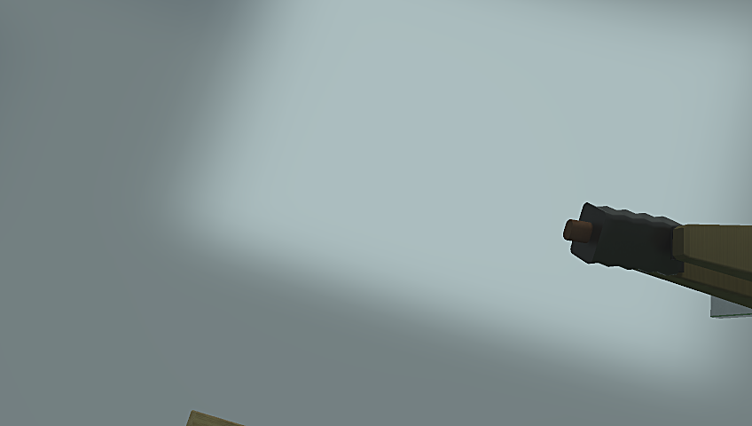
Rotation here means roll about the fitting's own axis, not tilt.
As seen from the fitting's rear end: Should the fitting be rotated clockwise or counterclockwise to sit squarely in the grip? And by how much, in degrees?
clockwise, 26°

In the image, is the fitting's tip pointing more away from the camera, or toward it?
toward
